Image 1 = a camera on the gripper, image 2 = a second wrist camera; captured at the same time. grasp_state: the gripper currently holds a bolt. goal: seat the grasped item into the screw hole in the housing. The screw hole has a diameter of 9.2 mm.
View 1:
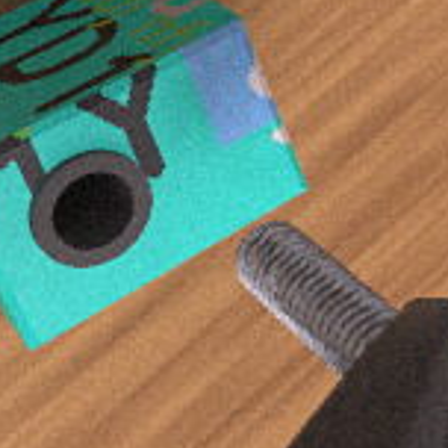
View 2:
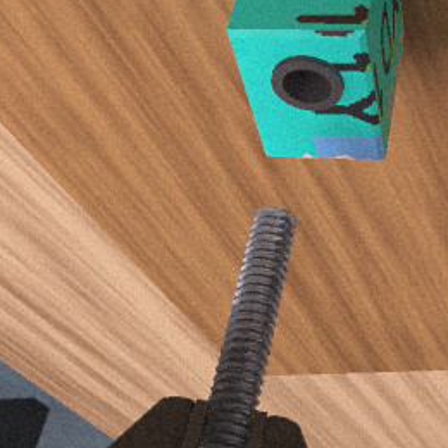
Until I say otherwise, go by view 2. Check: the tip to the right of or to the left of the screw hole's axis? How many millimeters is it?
0.0 mm
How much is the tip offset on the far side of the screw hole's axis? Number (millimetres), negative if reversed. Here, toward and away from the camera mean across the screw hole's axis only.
+11.4
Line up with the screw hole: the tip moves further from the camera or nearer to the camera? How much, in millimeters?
nearer, 11.4 mm
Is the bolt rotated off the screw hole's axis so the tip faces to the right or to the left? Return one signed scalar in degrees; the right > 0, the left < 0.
0
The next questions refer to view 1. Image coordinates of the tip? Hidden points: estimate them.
(268, 253)
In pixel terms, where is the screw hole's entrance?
(94, 211)
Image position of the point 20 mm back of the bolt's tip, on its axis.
(352, 328)
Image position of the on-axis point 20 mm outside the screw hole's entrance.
(156, 276)
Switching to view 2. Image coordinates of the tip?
(276, 218)
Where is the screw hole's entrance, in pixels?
(306, 86)
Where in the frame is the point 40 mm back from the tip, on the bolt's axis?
(224, 440)
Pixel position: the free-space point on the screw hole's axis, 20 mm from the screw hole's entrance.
(286, 174)
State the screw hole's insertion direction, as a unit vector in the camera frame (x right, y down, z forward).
[0.13, -0.76, 0.64]
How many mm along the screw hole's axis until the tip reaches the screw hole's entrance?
21.6 mm
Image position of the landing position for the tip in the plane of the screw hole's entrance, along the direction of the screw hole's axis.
(298, 124)
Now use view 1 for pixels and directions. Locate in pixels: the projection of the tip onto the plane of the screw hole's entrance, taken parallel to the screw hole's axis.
(192, 187)
